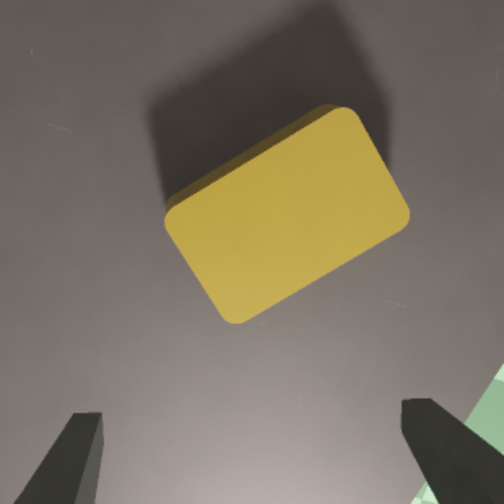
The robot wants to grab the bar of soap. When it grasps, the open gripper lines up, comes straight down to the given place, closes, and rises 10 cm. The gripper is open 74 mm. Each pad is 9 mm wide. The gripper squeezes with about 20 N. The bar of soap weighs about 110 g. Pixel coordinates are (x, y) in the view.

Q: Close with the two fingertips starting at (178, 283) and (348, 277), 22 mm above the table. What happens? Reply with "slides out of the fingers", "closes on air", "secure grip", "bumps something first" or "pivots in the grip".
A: slides out of the fingers
